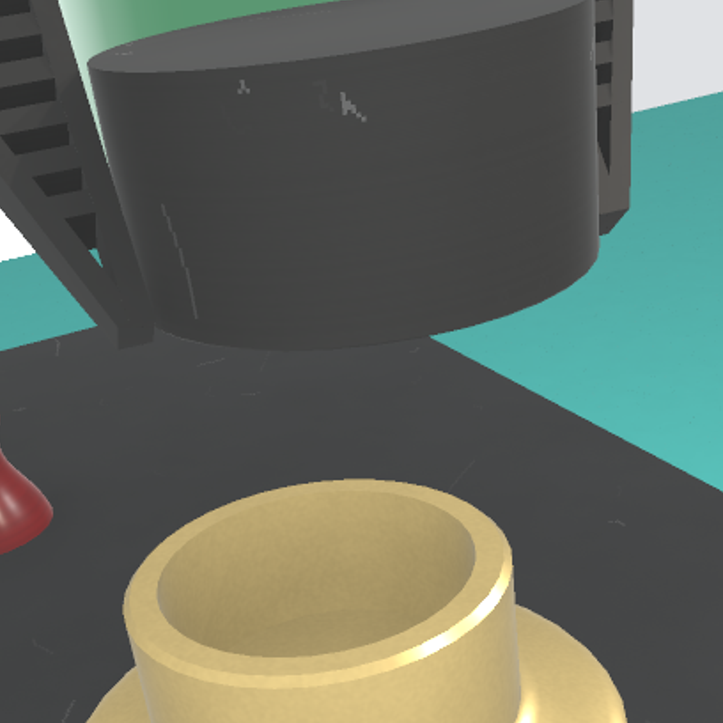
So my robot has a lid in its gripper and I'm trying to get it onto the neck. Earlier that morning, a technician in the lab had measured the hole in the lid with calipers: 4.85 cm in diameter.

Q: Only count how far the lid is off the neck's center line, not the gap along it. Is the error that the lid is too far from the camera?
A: Yes
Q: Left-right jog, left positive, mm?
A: 10.8 mm
